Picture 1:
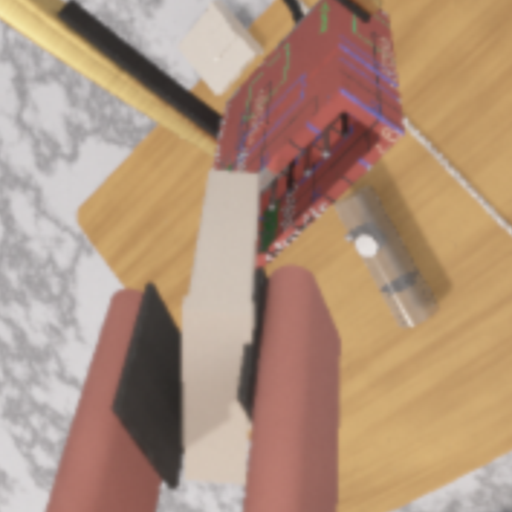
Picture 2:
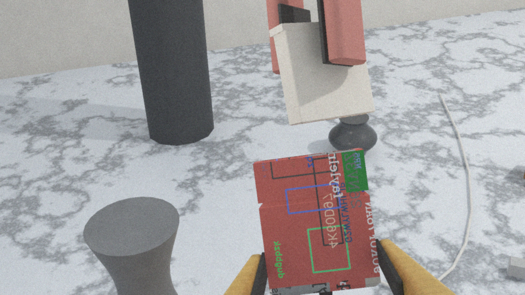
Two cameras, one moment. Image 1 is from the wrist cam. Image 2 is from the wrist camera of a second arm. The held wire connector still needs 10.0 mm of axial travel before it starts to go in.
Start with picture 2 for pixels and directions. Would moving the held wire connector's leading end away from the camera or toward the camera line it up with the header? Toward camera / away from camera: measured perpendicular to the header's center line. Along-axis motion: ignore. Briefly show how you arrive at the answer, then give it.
Picture 2: leading end at [333, 118], header at [307, 155]
Picture 1: leading end at [231, 254], header at [298, 188]
Let g be the gap along the axis, d the offset away from picture 2's camera, and s the offset to the right in picture 2
s ≈ 9.3 mm
In picture 2 it looks 9.9 mm out along the axis: 1.0 g + 0.02 d = 9.9
In picture 1 it looks -8.6 mm across the axis (right is positive): 0.79 d - 0.61 s = -8.6
Solving: g = 10.0 mm, d = -3.7 mm
Answer: Away
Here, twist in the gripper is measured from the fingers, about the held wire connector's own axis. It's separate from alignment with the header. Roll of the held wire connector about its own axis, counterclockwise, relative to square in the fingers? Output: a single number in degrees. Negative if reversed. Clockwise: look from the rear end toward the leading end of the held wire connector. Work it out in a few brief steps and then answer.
Across its leading end, its midline runs from [294, 124] to [369, 113]
Square in the fingers, that would run from [307, 122] to [356, 115]
So it's rolled about 21° clockwise
Answer: -21
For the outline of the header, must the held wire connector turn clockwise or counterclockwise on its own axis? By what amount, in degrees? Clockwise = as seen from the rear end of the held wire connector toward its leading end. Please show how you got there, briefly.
Across its leading end, its midline runs from [294, 124] to [369, 113]
Matched to the header, that would run from [287, 127] to [380, 110]
So it's rolled about 34° counterclockwise
Answer: 34 degrees clockwise
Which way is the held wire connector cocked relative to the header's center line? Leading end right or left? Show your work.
Leading end at [333, 118]
20 mm back along its center line: [321, 53]
If it were straight, that would be at [324, 52]
The difference has a component of 3.1 px left
At about 3.35 px/mm, that's 3.1 / 3.35 = 0.9 mm
Its rear end leans asin(0.9 / 20) = 3° that way, so its leading end points right
Answer: Right
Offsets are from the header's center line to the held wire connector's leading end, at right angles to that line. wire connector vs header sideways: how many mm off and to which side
9.3 mm, right
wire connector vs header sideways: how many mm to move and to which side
9.3 mm, left
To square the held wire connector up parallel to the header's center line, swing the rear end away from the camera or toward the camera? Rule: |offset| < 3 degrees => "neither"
neither
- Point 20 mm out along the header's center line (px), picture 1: [293, 279]
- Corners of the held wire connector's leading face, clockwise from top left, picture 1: [208, 168], [260, 172], [251, 329], [205, 325]
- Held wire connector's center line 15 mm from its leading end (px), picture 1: [223, 327]
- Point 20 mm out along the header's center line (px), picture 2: [299, 90]
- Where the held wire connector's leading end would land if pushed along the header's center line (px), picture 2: [337, 151]
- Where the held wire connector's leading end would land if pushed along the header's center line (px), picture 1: [237, 211]
